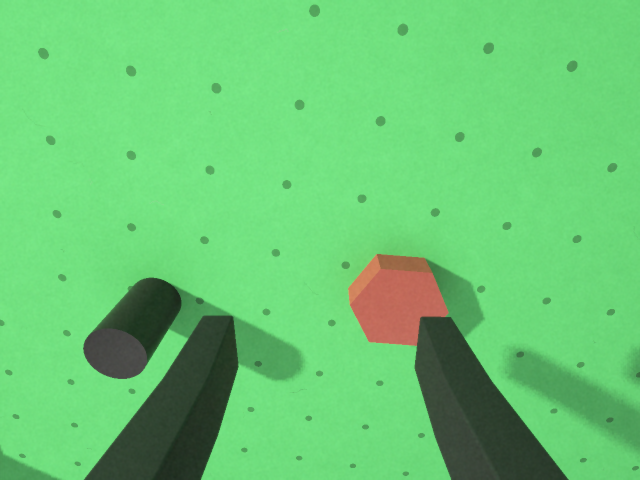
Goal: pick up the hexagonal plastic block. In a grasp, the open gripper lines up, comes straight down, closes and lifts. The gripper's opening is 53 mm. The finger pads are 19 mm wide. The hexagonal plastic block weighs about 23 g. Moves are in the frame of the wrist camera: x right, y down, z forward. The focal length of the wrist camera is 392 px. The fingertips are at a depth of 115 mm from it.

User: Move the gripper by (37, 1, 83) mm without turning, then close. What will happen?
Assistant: It's held firmly, and lifts cleanly.

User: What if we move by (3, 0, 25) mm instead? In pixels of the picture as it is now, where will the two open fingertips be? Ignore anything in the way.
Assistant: (260, 323) and (408, 324)

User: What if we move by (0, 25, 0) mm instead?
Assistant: (236, 427) and (417, 429)

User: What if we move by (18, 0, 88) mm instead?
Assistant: (307, 298) and (409, 298)

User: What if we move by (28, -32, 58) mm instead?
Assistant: (327, 236) and (448, 236)

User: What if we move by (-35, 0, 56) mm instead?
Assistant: (184, 309) and (305, 309)

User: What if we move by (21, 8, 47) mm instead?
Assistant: (312, 331) and (440, 331)

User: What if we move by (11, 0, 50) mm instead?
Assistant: (288, 311) and (414, 312)
